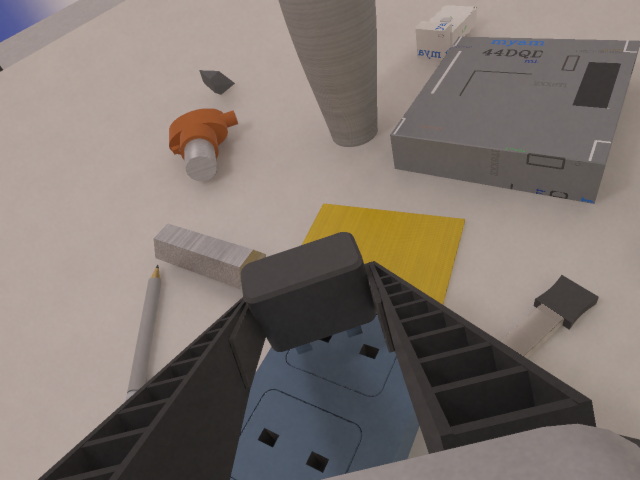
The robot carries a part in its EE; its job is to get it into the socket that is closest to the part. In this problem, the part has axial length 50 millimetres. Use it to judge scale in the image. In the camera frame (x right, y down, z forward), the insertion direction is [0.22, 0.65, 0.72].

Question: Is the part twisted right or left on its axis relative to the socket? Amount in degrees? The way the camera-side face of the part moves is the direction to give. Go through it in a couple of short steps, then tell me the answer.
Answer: Across its leading end, its midline runs from [298, 351] to [361, 330]
Matched to the socket, that would run from [301, 331] to [360, 350]
So it's rolled about 41° right
So: Right, 41°
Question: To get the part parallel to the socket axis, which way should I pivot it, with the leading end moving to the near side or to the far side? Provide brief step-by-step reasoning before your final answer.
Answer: Leading end at [329, 340]
30 mm back along its center line: [312, 298]
If it were straight, that would be at [313, 300]
The difference has a component of 2.2 px to the far side
At about 2.11 px/mm, that's 2.2 / 2.11 = 1.0 mm
Its top leans asin(1.0 / 30) = 2° that way, so its leading end points to the near side
So: Far side
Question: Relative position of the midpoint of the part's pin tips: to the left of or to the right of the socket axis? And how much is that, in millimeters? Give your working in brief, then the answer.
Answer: Leading end at [329, 340], socket at [345, 343]
Gap along the axis ≈ 5.3 mm
Pushed straight in, it lands at [332, 346]
Its miss has a component of 13.7 px left
Scale that way ≈ 2.33 px/mm
Offset = 13.7 / 2.33 = 5.9 mm
So: Left, 5.9 mm
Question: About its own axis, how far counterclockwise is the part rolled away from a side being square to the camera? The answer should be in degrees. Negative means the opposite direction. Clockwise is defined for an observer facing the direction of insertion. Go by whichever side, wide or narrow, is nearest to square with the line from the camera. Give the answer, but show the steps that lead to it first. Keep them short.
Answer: Across its leading end, its midline runs from [298, 351] to [361, 330]
Square to the camera, that would run from [298, 353] to [360, 327]
So it's rolled about 5° clockwise
So: -5
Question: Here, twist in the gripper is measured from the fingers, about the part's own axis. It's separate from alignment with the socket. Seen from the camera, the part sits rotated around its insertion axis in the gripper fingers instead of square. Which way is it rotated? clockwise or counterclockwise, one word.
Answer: counterclockwise
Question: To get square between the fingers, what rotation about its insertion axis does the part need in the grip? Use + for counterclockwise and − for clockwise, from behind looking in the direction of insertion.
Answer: -5°
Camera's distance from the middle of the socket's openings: 20.1 cm
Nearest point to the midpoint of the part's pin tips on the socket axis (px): [343, 337]
